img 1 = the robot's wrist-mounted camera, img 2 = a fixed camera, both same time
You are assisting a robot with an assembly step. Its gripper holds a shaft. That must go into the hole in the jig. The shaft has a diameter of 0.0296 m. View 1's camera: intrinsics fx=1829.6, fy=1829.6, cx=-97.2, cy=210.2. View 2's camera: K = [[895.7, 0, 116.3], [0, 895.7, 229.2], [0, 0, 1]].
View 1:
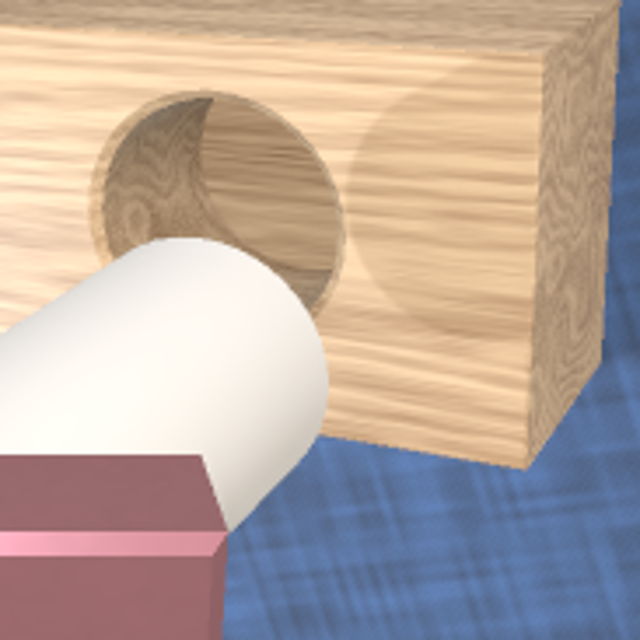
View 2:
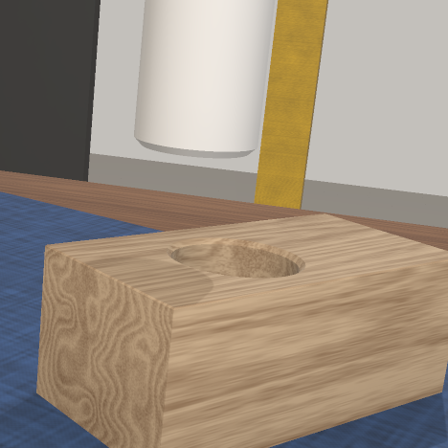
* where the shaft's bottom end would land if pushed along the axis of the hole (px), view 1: [290, 290]
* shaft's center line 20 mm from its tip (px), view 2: [203, 63]
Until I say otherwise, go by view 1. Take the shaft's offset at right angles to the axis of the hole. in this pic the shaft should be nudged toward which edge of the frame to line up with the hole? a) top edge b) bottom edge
a
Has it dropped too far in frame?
Yes
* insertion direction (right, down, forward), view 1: [0.53, -0.26, 0.81]
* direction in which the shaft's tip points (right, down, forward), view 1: [0.53, -0.26, 0.81]
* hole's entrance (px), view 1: [211, 224]
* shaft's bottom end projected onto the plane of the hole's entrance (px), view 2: [184, 252]
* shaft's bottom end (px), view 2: [194, 148]
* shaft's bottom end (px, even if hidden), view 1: [205, 360]
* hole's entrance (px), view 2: [235, 256]
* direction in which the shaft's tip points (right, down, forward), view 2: [-0.08, 0.97, 0.25]
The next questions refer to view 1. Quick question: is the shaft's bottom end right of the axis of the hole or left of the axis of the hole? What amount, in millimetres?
10.7 mm right
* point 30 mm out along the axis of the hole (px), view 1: [104, 296]
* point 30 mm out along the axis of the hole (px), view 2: [249, 135]
